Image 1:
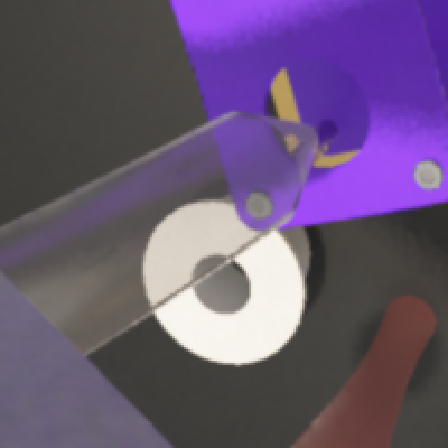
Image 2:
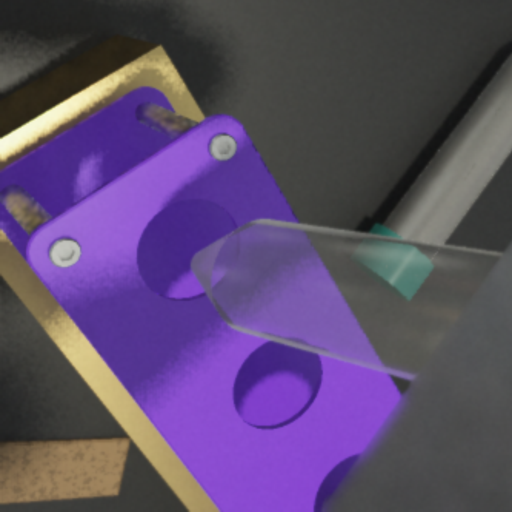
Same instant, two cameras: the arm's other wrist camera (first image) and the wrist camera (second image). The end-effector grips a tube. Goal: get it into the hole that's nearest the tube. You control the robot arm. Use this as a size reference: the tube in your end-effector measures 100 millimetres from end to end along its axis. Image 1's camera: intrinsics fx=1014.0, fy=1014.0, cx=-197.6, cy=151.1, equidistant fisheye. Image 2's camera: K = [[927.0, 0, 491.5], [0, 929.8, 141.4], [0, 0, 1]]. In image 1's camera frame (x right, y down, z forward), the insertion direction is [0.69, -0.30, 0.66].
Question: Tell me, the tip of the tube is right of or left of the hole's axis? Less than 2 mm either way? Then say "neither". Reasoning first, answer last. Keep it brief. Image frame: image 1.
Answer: Leading end at [306, 137], hole at [316, 115]
Gap along the axis ≈ 10.1 mm
Pushed straight in, it lands at [322, 120]
Its miss has a component of 7.4 px right
Scale that way ≈ 5.67 px/mm
Offset = 7.4 / 5.67 = 1.3 mm
Answer: neither
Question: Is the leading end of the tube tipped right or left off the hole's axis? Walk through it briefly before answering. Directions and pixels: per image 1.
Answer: Leading end at [306, 137]
50 mm back along its center line: [102, 258]
If it were straight, that would be at [185, 260]
The difference has a component of 88.4 px left
At about 7.6 px/mm, that's 88.4 / 7.6 = 11.6 mm
Its rear end leans asin(11.6 / 50) = 13° that way, so its leading end points right
Answer: Right
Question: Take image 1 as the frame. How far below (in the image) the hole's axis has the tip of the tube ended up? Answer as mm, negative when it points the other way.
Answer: 0.4
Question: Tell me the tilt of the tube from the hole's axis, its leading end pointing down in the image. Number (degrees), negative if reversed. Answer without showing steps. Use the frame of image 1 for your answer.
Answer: -6
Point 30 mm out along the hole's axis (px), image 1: [259, 173]
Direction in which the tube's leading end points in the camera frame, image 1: [0.83, -0.31, 0.46]
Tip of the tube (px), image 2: [202, 263]
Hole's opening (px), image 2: [190, 250]
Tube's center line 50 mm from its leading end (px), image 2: [404, 306]
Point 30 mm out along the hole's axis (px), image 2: [255, 298]
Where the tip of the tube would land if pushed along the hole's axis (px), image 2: [183, 249]
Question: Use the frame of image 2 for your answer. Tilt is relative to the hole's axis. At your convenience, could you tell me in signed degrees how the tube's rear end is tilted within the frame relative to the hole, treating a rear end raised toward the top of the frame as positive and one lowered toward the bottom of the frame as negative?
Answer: +5°
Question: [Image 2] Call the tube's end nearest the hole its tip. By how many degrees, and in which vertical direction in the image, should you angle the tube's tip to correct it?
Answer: 5° up
